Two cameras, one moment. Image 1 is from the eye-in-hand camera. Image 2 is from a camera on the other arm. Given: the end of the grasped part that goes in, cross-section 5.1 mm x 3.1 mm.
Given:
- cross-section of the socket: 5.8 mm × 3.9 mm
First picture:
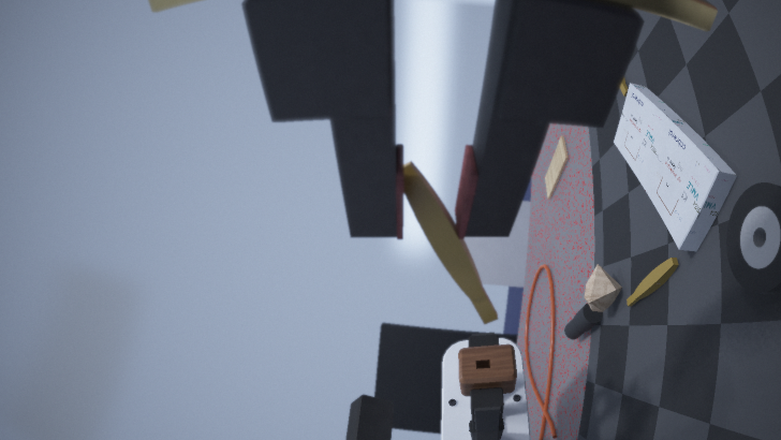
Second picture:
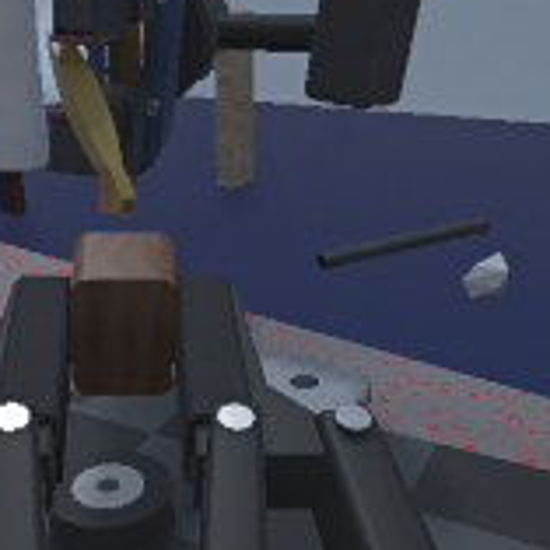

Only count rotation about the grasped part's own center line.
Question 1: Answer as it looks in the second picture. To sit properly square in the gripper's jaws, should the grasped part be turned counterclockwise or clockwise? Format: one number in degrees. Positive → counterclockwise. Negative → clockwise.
-8.6
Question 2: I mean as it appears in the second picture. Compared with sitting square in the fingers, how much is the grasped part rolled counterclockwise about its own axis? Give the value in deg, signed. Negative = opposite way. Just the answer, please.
8.6
